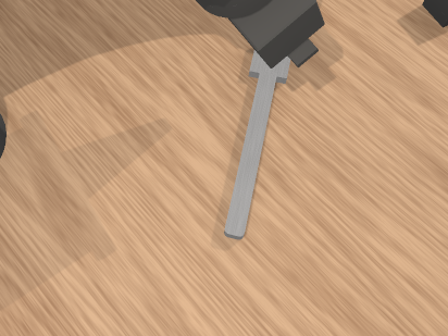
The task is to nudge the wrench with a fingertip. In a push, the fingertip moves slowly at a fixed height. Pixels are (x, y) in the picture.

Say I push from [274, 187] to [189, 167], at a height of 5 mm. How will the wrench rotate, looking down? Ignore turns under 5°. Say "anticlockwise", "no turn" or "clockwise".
clockwise
